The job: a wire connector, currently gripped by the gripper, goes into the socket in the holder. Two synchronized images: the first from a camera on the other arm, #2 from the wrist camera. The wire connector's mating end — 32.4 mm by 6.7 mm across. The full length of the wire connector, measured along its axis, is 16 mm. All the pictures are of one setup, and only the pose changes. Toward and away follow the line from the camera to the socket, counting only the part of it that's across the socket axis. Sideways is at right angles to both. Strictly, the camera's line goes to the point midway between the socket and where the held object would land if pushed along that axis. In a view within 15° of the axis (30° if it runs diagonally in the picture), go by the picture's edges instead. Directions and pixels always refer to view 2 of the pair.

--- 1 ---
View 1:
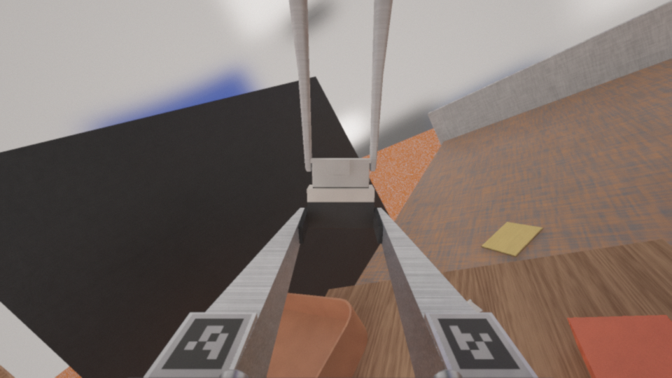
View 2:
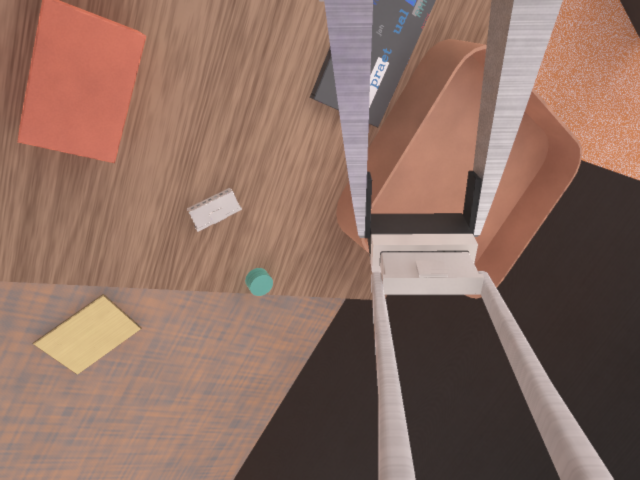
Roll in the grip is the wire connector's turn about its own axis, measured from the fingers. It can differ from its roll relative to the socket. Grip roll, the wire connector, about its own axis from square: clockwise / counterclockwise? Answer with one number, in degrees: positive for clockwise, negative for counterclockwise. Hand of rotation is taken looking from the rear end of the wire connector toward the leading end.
0.0

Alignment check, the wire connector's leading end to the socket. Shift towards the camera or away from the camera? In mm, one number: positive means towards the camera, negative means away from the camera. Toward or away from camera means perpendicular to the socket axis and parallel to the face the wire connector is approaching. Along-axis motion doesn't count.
0

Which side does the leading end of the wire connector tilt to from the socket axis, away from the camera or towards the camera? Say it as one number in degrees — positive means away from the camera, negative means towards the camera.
0.0

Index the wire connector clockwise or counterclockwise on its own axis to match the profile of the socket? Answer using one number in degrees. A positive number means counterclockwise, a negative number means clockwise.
0.0

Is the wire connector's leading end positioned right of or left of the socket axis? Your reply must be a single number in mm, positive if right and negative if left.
0

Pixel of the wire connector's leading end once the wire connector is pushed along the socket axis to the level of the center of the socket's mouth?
x=423, y=258

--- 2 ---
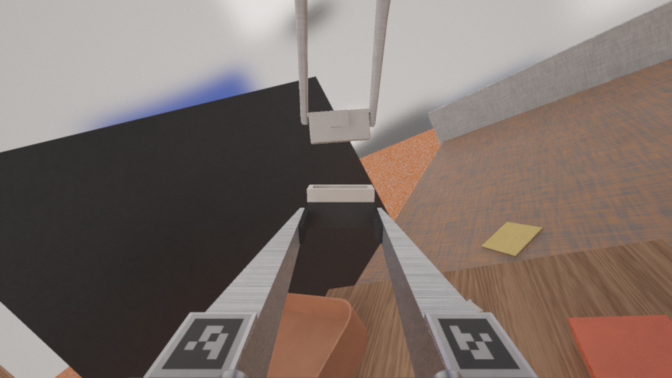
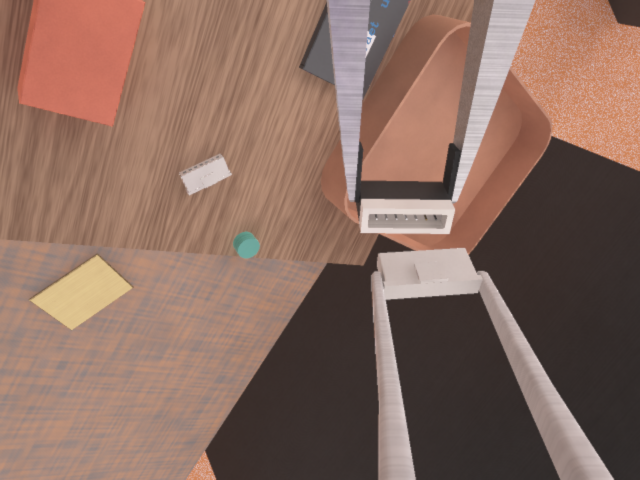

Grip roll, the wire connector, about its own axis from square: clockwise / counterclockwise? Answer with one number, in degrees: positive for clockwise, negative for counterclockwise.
1.3

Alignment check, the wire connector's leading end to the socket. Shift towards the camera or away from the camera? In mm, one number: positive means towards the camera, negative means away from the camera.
-2

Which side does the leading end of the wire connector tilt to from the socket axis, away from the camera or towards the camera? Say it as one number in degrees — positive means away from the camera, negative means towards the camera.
-8.6

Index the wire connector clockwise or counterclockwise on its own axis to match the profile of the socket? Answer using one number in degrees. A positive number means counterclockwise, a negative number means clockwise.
-1.9

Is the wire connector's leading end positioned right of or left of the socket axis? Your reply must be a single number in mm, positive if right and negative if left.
1

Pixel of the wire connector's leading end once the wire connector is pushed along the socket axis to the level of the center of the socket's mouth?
x=408, y=217

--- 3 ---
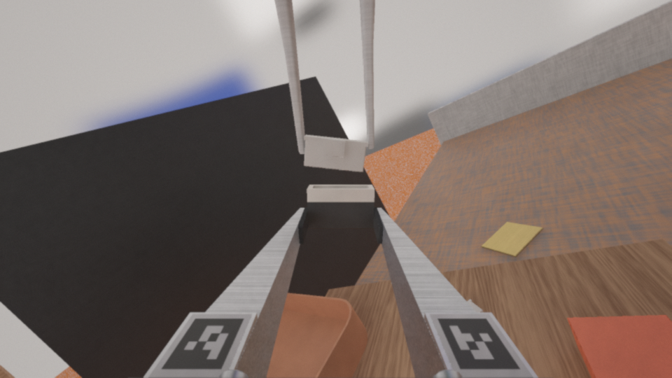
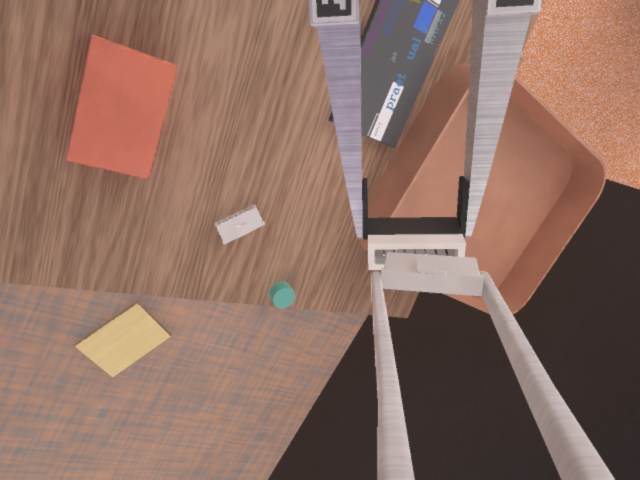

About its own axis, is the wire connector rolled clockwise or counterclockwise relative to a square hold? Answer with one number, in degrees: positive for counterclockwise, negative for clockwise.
0.4

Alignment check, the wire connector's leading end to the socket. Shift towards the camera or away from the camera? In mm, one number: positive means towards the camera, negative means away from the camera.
-4

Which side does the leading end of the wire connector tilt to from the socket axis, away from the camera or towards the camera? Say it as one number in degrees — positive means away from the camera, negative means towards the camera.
6.5

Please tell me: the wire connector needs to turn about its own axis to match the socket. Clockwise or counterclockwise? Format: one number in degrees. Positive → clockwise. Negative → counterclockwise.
-1.4

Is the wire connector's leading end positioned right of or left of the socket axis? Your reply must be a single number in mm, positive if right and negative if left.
5

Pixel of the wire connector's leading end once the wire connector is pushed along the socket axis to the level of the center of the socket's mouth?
x=426, y=246
